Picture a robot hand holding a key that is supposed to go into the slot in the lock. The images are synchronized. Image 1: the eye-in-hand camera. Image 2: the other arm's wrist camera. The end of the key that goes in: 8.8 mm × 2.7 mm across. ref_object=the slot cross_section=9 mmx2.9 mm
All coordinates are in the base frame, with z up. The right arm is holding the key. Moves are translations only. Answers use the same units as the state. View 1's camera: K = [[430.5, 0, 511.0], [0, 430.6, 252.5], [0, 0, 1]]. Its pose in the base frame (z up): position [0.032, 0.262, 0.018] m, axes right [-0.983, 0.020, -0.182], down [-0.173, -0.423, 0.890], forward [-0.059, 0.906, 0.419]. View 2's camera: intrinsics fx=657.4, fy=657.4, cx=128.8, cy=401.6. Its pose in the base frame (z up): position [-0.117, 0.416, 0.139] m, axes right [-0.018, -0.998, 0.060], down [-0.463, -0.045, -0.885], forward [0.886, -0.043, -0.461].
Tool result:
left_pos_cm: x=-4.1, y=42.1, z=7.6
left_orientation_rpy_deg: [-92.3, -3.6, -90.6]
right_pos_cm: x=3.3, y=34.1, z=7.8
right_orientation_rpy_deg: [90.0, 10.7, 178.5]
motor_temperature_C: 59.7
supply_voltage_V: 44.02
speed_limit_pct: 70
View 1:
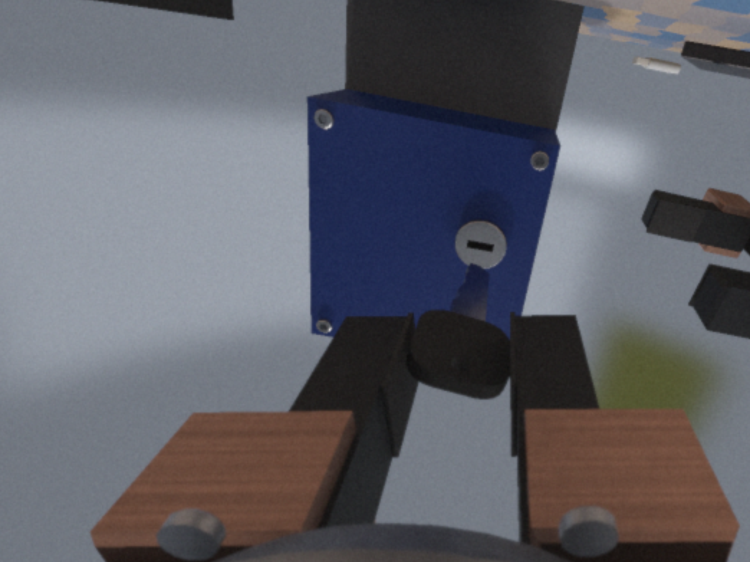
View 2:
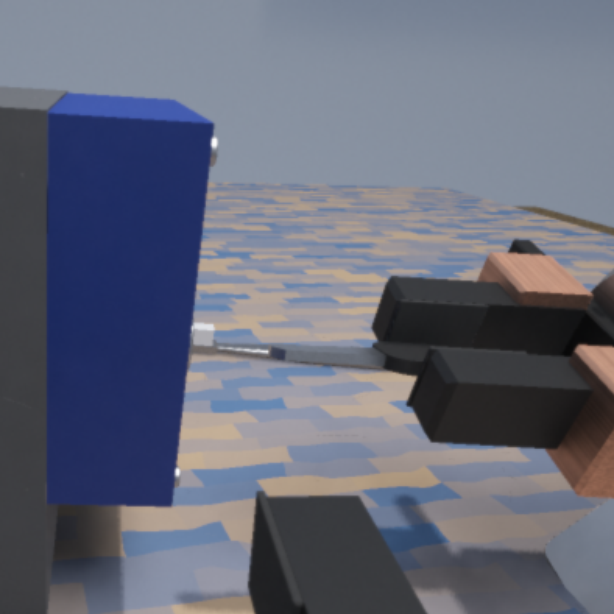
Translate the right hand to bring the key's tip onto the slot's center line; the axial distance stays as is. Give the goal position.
x=3.3, y=34.1, z=8.0
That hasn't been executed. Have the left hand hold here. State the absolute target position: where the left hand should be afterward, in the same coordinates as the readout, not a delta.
x=-4.1, y=42.1, z=7.6
